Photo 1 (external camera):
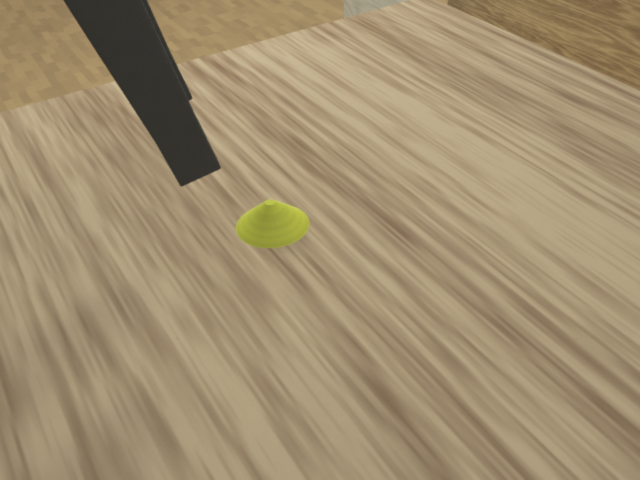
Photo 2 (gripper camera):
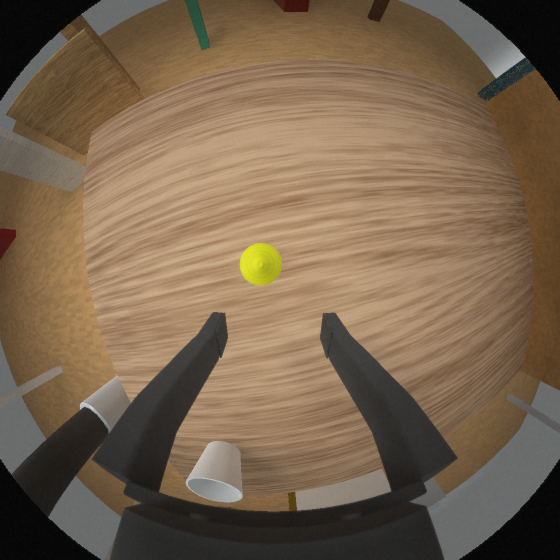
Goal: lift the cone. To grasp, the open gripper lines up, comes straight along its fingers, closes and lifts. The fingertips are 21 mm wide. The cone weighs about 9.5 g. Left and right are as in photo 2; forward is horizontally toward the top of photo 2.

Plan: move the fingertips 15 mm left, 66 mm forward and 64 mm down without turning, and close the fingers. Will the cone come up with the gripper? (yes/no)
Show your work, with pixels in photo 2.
Open fingertips: (225, 241) and (293, 241)
Their height above the table: 16 mm
Way in: clear.
Between the pads: nothing. They close 5 mm to the side of it.
Answer: no
